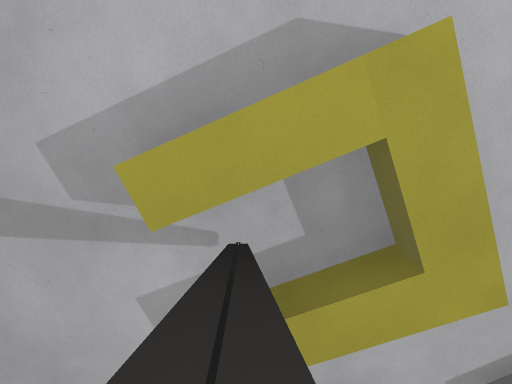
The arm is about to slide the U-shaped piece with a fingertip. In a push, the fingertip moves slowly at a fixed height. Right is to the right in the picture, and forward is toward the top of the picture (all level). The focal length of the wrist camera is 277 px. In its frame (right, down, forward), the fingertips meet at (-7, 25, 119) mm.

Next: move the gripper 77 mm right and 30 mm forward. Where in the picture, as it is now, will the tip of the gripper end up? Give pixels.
(432, 182)

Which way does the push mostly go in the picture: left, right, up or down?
right

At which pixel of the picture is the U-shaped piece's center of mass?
(337, 219)

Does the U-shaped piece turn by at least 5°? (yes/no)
no

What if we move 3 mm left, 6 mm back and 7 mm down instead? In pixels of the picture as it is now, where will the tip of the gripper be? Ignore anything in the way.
(234, 253)

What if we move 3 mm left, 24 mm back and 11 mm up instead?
(229, 314)

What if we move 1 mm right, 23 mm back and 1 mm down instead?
(241, 292)
